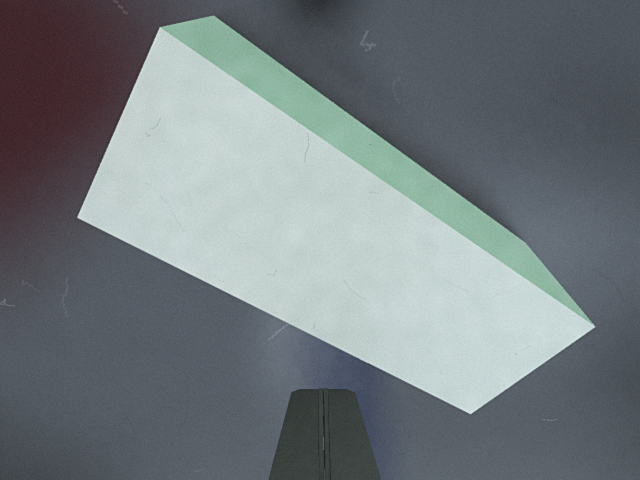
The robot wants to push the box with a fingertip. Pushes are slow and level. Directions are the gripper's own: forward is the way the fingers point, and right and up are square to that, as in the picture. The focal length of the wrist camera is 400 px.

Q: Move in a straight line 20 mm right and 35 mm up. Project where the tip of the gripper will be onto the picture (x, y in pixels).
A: [422, 285]

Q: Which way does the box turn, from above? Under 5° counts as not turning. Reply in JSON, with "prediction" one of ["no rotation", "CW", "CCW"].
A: {"prediction": "CCW"}

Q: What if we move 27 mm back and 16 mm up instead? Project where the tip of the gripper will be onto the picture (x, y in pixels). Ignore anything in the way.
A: [326, 465]
